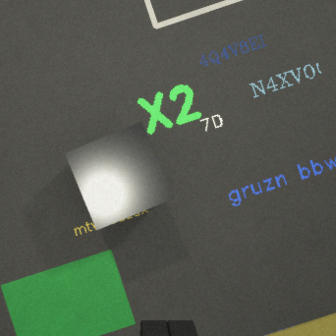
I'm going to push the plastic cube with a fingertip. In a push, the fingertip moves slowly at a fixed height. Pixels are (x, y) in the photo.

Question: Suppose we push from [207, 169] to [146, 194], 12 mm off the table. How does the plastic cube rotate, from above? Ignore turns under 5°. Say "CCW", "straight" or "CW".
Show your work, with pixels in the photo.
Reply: In the photo, it goes mostly left.
The center of mass is at [117, 177].
The push's line passes below the center of mass.
Pushing left, below the center of mass, turns it clockwise.
Answer: CW
